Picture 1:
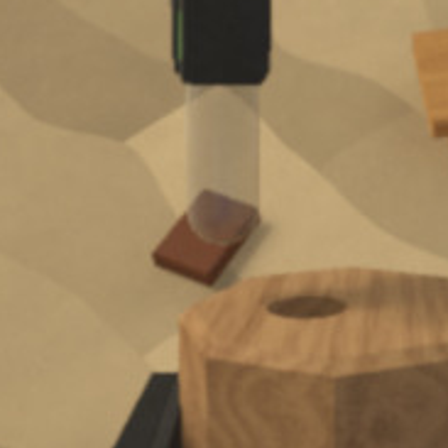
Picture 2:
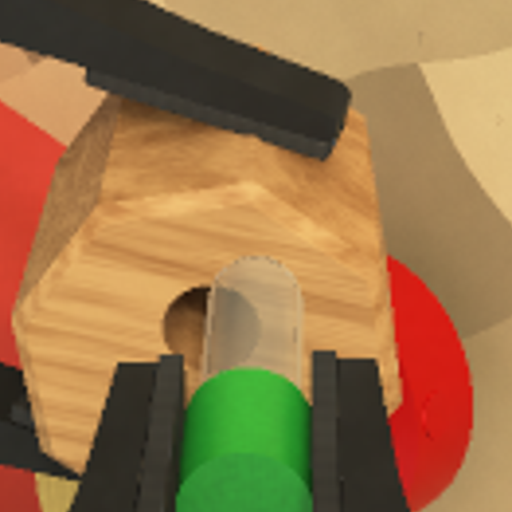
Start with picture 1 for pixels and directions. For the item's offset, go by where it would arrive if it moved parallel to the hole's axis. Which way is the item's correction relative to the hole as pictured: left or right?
Right
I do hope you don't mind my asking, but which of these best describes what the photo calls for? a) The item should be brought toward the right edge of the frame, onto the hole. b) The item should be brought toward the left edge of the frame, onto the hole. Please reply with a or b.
a
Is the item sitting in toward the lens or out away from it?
out
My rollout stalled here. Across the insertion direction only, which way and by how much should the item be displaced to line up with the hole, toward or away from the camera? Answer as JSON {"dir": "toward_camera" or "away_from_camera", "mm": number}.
{"dir": "toward_camera", "mm": 4}
